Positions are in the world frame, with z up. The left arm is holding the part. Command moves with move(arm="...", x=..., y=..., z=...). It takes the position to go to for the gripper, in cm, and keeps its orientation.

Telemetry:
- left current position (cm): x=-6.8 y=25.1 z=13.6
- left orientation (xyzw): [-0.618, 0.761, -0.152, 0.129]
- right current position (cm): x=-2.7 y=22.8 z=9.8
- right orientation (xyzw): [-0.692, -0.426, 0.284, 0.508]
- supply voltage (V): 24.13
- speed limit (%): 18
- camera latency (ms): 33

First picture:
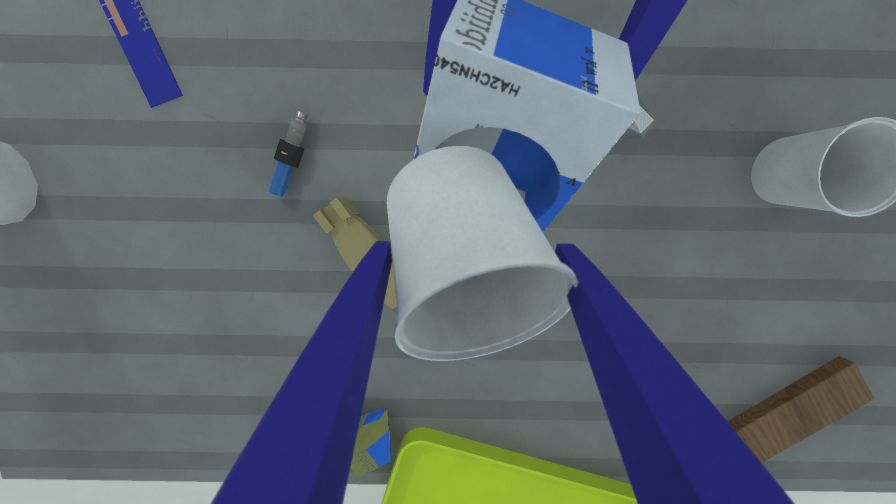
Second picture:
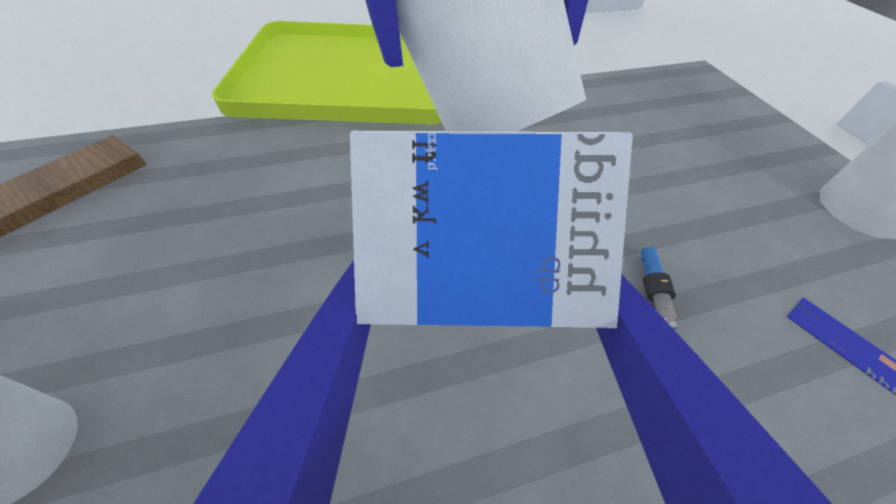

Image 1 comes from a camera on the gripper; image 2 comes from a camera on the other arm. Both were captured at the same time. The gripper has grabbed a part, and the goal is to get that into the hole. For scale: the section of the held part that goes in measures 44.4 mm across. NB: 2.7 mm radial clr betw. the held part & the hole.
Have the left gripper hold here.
move(arm="left", x=-6.8, y=25.1, z=13.6)
